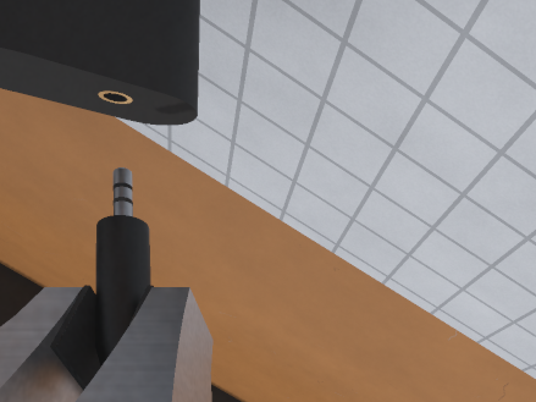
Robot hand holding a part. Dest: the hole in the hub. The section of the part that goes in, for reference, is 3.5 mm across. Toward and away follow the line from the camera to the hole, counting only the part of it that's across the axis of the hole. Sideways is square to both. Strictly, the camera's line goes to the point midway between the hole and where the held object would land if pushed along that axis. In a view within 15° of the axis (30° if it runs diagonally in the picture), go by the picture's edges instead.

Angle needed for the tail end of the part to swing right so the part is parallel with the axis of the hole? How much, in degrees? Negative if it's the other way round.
-1
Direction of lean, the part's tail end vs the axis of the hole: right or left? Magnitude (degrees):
Right, 1 degree
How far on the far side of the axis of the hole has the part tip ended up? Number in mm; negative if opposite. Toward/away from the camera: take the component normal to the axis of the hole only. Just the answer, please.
6.9
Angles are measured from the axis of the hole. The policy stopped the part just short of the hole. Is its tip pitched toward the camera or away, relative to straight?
Its tip is pitched away from the camera.
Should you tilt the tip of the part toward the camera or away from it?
toward
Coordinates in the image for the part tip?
x=122, y=170
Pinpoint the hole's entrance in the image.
x=115, y=97
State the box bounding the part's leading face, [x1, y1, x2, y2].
[116, 167, 129, 174]
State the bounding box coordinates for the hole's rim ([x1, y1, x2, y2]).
[103, 92, 127, 101]
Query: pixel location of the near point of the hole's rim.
x=115, y=93
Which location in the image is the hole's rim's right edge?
x=127, y=99
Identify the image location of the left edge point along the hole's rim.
x=103, y=95
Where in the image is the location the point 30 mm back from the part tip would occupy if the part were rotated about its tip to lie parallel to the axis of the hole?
x=118, y=314
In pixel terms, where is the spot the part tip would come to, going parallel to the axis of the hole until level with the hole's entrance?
x=124, y=111
